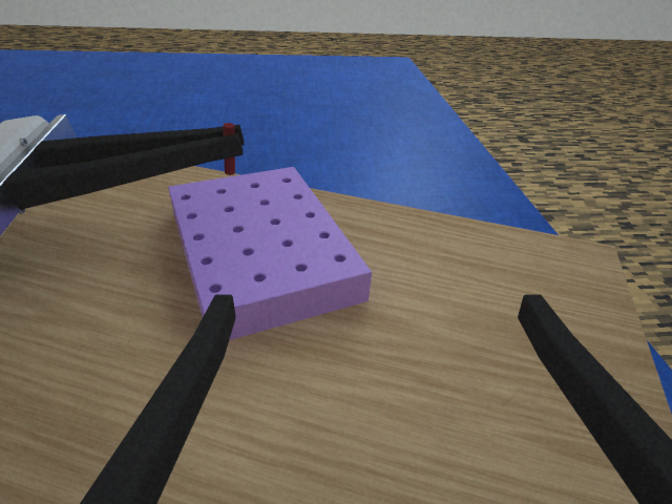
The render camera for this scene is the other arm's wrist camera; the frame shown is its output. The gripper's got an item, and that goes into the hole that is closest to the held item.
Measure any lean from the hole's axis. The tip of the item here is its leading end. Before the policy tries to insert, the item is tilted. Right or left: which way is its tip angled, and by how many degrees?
Left, 4 degrees
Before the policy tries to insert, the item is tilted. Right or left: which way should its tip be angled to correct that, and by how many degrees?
Right, 4 degrees
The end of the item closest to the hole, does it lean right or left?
It leans left.
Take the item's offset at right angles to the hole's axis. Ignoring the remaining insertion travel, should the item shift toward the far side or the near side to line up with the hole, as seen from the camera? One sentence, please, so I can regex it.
It should shift toward the near side.
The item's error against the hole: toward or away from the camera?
Away
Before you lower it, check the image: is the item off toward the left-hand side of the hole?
Yes
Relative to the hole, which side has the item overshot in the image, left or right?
Left
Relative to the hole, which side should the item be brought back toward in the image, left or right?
Right
